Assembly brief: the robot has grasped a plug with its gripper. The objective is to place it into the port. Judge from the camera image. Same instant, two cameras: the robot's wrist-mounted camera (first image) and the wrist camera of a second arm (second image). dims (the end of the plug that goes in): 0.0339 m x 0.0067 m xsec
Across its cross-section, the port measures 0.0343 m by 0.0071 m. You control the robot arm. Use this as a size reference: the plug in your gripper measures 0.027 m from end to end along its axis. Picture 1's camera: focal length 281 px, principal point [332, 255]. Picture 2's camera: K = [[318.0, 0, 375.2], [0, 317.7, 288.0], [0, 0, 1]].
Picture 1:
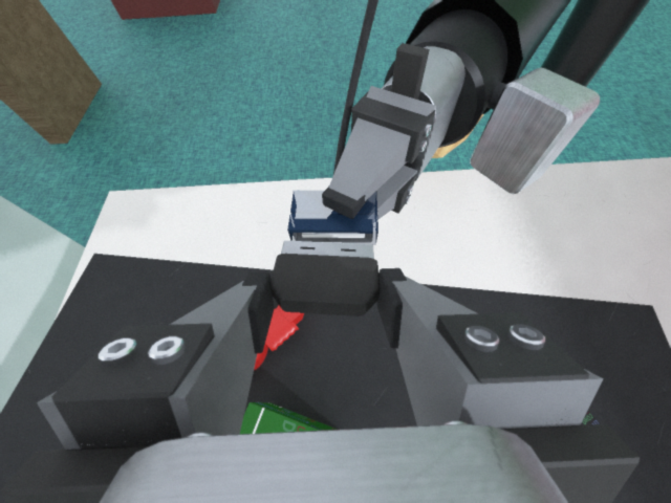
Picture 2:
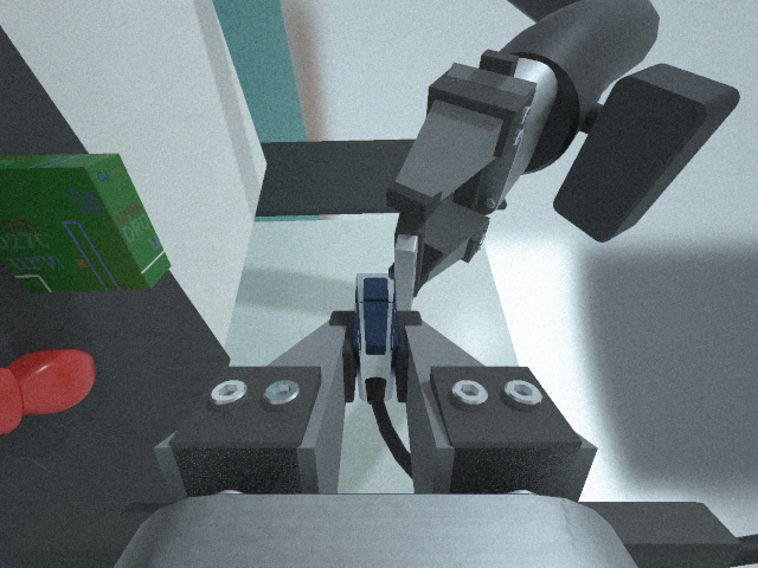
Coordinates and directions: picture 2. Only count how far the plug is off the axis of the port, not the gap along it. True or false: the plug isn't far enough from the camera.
False
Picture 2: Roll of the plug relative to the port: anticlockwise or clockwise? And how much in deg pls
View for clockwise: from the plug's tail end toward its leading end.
2.6° clockwise
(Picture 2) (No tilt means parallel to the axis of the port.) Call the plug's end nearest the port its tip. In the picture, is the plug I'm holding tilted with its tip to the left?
Yes
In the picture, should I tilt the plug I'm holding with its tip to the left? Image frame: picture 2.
No
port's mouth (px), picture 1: [333, 237]
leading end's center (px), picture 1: [328, 248]
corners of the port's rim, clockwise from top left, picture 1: [292, 232], [373, 233], [372, 242], [295, 241]
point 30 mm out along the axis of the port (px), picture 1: [329, 303]
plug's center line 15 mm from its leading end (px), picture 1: [325, 279]
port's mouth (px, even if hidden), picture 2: [375, 310]
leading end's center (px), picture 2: [403, 285]
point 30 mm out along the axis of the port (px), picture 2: [375, 245]
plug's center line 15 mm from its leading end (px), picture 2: [409, 254]
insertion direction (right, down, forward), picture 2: [0.00, 0.79, -0.61]
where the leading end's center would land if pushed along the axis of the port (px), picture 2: [405, 312]
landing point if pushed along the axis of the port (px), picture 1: [329, 224]
